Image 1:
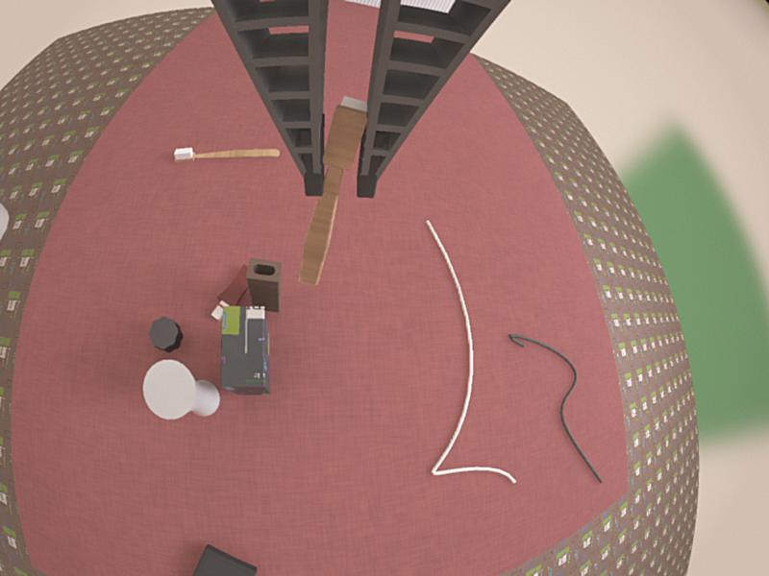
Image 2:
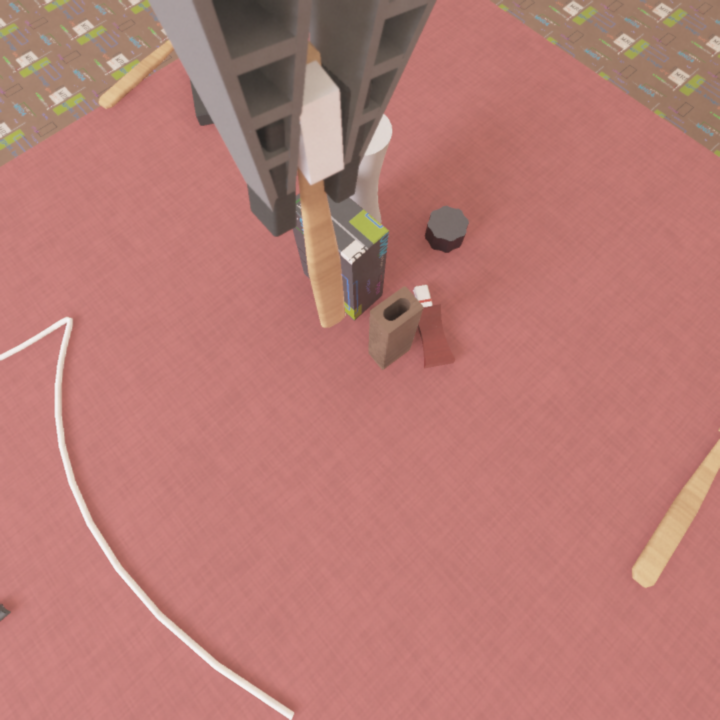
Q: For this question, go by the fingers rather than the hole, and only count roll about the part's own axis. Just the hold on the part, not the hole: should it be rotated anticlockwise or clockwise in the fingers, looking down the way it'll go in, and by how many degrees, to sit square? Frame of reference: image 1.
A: Anticlockwise, 9°

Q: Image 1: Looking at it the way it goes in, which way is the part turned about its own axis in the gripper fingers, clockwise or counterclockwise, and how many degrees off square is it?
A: 9° clockwise

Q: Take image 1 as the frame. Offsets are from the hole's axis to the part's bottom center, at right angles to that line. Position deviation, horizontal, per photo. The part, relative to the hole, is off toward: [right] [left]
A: Right

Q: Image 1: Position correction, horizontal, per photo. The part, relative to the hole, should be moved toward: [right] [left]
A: Left

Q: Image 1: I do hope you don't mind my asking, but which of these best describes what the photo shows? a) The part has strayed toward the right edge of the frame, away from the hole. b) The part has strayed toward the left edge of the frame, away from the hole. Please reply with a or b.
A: a

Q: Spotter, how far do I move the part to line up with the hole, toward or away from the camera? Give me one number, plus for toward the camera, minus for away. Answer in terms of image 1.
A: -13.7 mm

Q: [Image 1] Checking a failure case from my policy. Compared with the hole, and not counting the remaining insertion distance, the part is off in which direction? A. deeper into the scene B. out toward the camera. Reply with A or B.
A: B

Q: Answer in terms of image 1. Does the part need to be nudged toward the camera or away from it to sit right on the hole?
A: Away from it

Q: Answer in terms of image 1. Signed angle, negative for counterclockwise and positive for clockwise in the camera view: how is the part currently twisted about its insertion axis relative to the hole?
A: 6°
